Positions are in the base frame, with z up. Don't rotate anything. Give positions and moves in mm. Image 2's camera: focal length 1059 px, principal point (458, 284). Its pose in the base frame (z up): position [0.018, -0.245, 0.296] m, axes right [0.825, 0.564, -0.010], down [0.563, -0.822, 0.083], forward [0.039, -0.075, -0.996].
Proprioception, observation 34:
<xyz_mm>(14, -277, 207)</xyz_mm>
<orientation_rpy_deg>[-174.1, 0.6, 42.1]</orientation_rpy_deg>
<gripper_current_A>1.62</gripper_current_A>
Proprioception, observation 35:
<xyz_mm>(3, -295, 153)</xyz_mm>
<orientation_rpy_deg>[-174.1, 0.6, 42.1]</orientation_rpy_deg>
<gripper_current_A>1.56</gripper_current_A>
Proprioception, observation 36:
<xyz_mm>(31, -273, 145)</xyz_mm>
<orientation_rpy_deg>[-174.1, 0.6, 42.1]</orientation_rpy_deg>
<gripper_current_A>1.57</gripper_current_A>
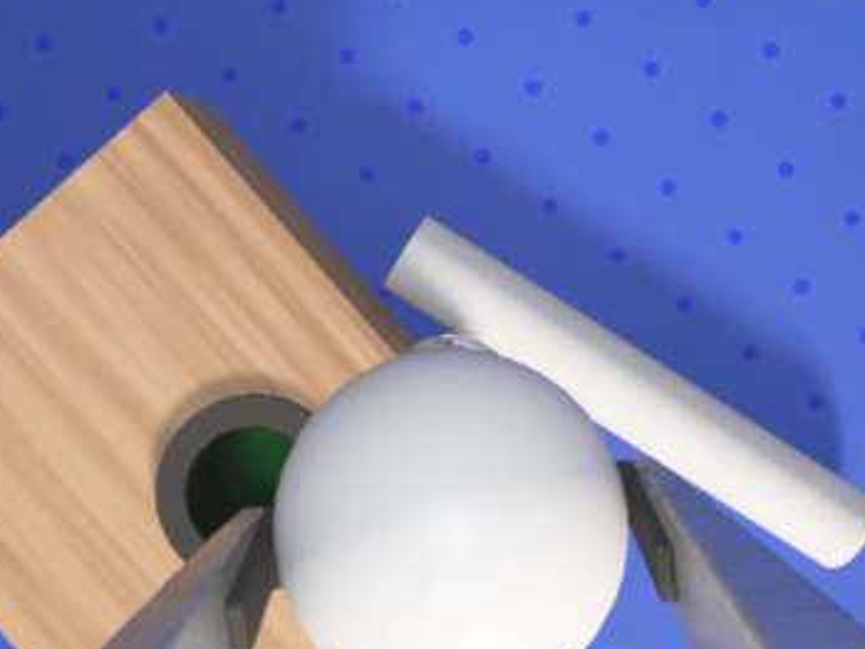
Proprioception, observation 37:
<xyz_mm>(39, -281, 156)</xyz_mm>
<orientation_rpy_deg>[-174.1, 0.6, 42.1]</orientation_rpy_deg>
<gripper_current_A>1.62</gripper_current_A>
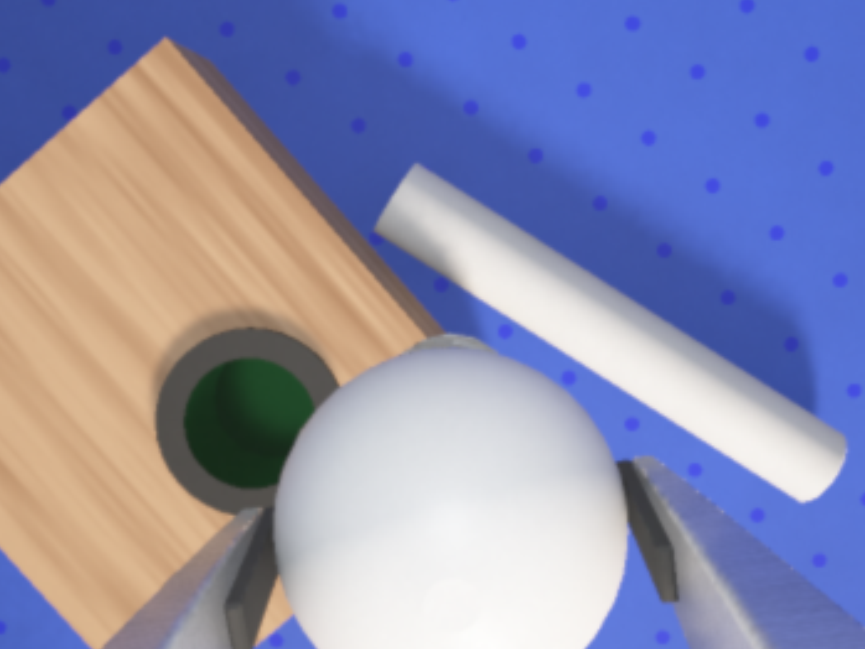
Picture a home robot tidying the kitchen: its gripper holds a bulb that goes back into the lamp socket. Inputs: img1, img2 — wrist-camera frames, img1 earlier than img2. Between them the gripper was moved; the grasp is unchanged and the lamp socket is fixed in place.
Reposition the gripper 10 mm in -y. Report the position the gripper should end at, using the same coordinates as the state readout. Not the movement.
(39, -291, 156)

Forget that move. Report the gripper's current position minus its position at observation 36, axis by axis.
(8, -8, 11)

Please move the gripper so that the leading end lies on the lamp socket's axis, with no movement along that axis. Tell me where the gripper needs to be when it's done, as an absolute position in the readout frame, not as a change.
(11, -311, 156)
